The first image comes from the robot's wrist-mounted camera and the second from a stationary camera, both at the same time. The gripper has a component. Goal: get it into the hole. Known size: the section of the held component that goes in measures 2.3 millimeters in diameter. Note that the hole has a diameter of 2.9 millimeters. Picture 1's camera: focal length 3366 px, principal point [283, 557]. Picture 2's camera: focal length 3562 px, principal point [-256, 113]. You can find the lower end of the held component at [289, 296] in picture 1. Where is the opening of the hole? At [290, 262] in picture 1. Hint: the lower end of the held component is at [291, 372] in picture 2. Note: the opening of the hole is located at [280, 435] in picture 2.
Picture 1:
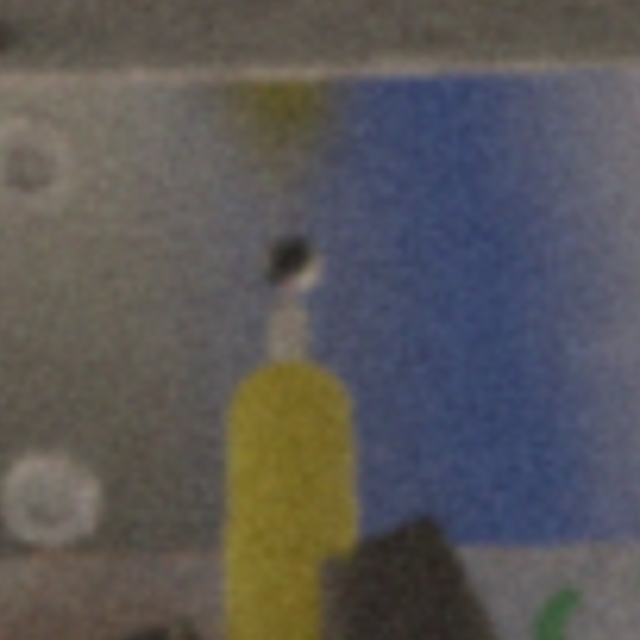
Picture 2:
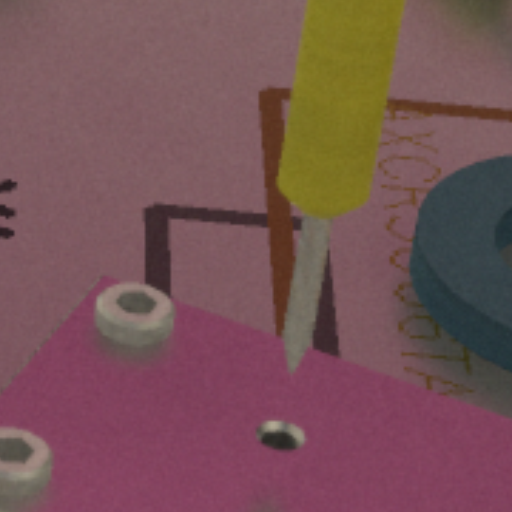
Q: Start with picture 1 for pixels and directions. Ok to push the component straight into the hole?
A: Yes. It's lined up and straight, so push it straight in.
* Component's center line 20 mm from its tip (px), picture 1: [291, 428]
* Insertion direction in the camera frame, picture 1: [0.00, -0.47, 0.89]
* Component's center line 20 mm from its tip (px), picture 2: [327, 166]
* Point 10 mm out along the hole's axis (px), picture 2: [297, 337]
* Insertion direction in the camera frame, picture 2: [-0.06, 0.84, 0.53]
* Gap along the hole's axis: 6.3 mm
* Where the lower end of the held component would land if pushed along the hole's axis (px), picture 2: [280, 433]
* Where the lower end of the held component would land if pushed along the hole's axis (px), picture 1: [289, 259]
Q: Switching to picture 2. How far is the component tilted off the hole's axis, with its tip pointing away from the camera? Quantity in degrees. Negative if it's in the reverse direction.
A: 0
